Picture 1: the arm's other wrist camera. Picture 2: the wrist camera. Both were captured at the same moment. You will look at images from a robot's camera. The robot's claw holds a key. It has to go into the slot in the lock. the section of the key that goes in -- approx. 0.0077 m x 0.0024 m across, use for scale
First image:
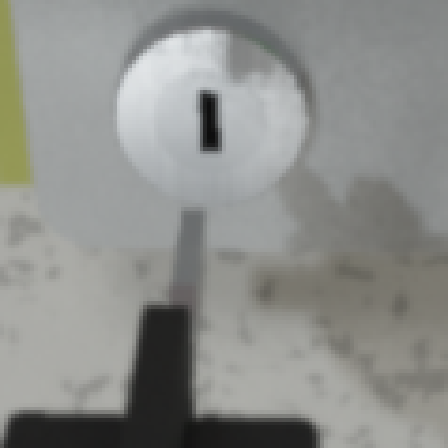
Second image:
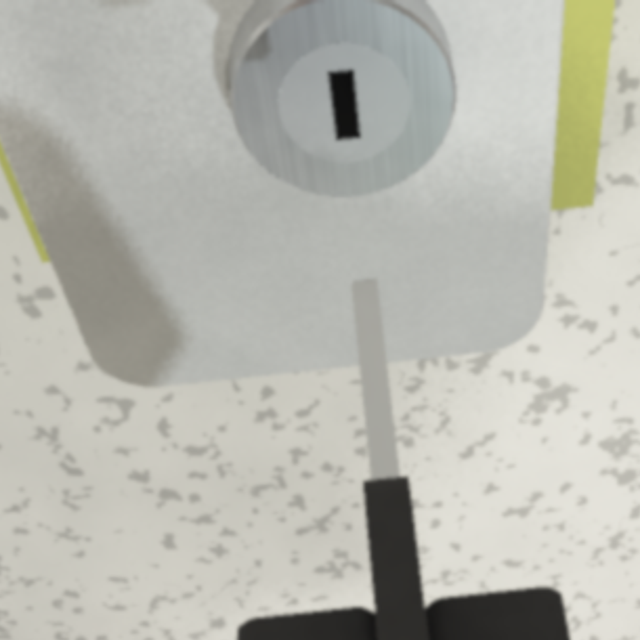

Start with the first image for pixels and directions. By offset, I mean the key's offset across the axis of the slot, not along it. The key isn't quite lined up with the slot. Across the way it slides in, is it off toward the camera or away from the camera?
toward
